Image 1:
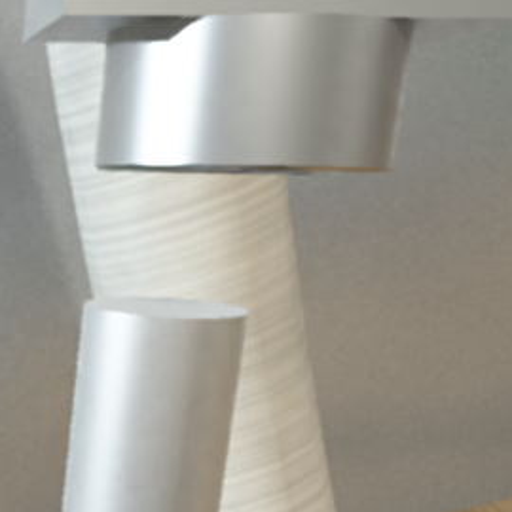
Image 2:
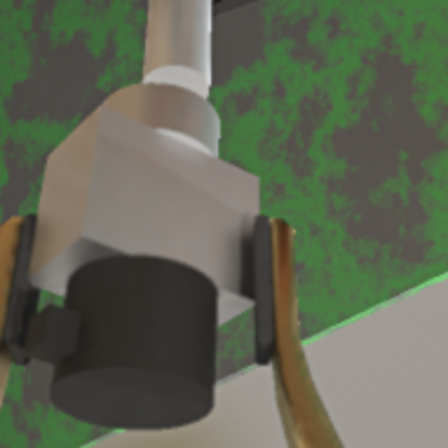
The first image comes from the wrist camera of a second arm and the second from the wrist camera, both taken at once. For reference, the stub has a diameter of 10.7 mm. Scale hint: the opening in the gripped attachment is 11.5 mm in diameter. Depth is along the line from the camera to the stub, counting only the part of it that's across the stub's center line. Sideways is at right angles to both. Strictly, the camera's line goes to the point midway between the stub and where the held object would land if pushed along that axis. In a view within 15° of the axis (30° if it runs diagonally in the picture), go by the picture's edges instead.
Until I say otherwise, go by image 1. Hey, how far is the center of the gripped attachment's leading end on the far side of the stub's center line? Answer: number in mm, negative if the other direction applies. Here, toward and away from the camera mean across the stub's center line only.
-0.1

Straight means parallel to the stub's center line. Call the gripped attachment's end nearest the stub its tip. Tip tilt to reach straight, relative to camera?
2° away from the camera.

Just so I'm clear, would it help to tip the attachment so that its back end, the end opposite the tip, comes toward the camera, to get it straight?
Yes
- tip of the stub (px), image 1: [164, 307]
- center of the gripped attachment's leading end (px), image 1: [236, 172]
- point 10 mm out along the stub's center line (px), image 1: [183, 156]
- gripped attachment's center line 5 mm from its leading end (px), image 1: [246, 92]
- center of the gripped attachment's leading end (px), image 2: [159, 120]
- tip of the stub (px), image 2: [175, 89]
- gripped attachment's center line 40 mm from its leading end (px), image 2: [135, 371]
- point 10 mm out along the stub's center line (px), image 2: [173, 137]
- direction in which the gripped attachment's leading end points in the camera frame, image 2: [0.02, -0.79, 0.61]
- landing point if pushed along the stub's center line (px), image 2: [162, 76]
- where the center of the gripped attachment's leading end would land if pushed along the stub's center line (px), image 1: [217, 310]
